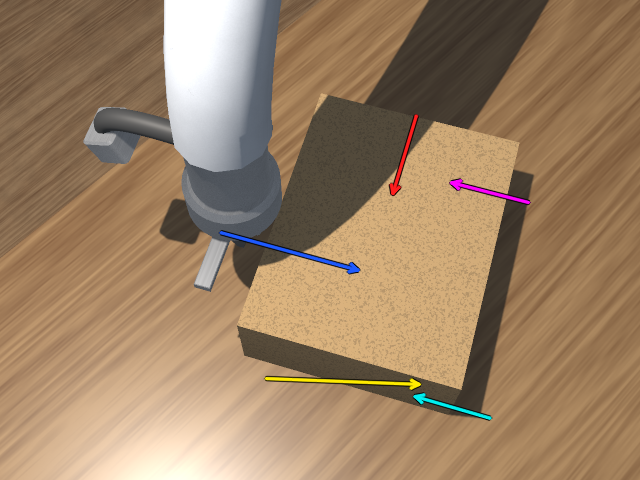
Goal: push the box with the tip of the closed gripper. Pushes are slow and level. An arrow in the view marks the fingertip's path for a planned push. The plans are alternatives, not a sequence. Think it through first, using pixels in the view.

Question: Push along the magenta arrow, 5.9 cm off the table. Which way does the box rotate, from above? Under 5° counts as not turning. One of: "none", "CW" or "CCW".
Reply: Center of mass: [382, 248]
Path: [528, 202] to [451, 182]
Looking along the push, its line passes 5.3 cm right of the center of mass.
Pushing on the right turns it counterclockwise.
Answer: CCW

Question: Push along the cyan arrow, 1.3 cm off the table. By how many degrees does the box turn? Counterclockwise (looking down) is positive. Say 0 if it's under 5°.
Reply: Center of mass: [382, 248]
Path: [489, 418] to [415, 396]
Looking along the push, its line passes 9.5 cm left of the center of mass.
Pushing on the left turns it clockwise.
Answer: -13
